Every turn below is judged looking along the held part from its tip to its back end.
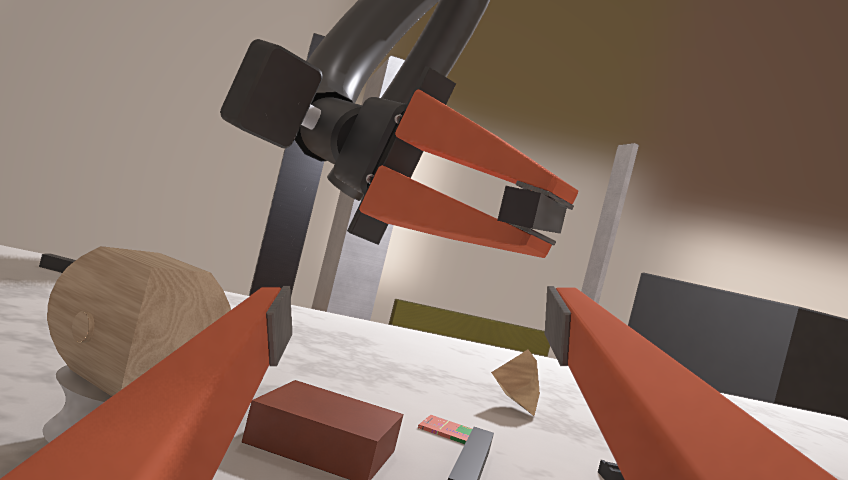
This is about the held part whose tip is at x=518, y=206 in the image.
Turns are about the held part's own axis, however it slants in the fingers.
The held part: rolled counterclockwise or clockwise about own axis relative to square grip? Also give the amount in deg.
Counterclockwise, 12.4 degrees
